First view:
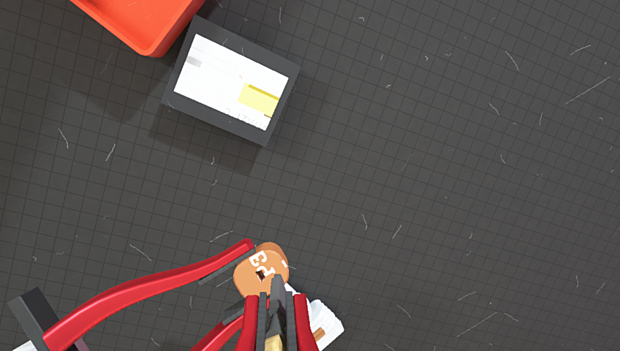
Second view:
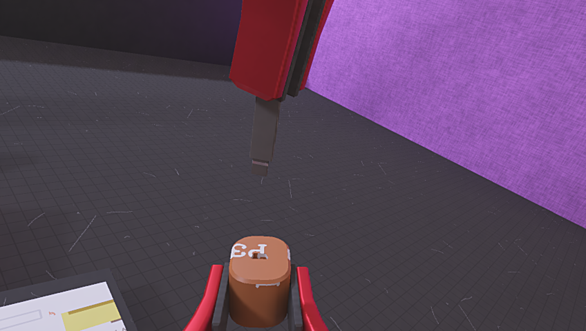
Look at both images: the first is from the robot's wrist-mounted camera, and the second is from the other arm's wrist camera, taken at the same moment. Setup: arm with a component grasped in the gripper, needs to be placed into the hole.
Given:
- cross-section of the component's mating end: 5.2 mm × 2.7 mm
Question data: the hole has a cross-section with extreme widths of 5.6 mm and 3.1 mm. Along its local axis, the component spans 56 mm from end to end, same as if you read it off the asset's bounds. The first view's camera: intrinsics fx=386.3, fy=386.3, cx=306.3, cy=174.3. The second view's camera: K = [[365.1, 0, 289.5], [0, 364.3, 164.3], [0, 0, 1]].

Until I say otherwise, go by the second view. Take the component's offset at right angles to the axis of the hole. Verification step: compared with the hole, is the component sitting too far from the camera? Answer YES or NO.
YES
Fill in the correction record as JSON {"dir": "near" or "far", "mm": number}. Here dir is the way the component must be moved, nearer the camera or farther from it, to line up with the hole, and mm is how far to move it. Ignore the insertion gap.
{"dir": "near", "mm": 10.2}
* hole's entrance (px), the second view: (259, 256)
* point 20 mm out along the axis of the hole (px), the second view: (261, 202)
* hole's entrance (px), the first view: (260, 275)
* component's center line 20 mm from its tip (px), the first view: (278, 302)
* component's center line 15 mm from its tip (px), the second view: (264, 130)
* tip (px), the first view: (279, 278)
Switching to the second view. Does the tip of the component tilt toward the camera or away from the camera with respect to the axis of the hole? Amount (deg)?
4° away
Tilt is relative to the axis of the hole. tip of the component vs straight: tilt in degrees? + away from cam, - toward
+4°
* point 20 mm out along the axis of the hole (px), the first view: (258, 290)
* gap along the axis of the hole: 25.2 mm
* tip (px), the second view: (259, 173)
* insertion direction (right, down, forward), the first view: [-0.08, -0.04, 1.00]
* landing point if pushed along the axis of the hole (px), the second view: (257, 238)
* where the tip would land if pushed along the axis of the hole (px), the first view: (278, 262)
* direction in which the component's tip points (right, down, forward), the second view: [-0.15, 0.88, 0.45]
